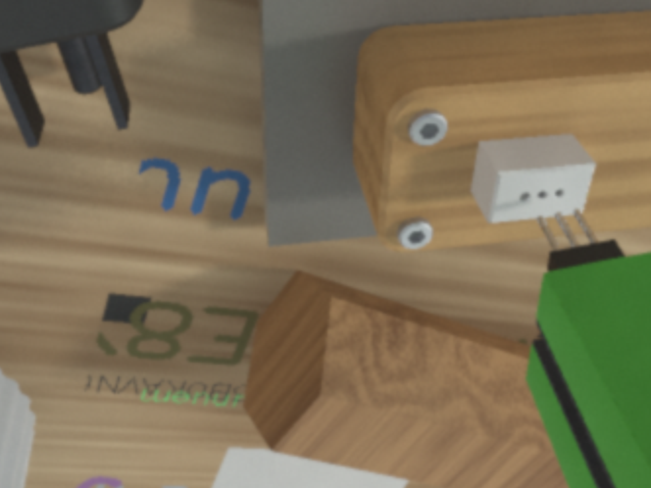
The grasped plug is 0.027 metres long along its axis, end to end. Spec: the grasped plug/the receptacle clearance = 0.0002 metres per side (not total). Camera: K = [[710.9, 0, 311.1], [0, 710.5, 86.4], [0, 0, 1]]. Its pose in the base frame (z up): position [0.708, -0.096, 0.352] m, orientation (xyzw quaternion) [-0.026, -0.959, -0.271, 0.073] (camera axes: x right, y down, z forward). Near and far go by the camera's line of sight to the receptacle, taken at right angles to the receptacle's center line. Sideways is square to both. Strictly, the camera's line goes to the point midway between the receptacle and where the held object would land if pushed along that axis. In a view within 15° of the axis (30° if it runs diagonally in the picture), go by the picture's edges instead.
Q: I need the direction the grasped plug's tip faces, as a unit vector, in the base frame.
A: [0.00, -0.11, -0.99]

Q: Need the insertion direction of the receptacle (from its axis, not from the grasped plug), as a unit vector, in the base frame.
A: [0.00, 0.00, -1.00]

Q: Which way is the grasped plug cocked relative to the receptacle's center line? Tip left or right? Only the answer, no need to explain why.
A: right

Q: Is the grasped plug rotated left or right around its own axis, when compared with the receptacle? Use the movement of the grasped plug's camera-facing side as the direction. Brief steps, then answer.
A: Across its tip, its midline runs from [536, 218] to [579, 210]
Matched to the receptacle, that would run from [536, 216] to [578, 212]
So it's rolled about 8° left
So: left

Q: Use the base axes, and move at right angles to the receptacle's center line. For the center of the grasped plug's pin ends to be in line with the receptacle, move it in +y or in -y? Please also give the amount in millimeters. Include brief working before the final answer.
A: Move right ≈ -0.3 mm, along [-0.83, -0.55, 0.00]
Move away from the camera ≈ -0.6 mm, along [-0.55, 0.83, 0.00]
y: -0.3 × -0.55 + -0.6 × 0.83 = -0.3 mm
So: 0.3 mm -y

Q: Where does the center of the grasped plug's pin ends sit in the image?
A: [557, 214]

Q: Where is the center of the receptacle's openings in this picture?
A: [542, 195]

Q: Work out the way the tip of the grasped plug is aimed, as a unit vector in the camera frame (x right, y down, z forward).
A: [-0.15, -0.61, 0.78]

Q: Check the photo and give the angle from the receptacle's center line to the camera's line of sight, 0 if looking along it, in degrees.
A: 48

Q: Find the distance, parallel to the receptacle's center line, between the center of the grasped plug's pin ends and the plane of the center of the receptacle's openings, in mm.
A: 3.8 mm

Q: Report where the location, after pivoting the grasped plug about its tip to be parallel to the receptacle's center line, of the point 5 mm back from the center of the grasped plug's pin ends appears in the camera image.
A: [575, 240]

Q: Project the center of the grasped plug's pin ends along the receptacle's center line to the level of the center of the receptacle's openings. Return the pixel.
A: [545, 196]
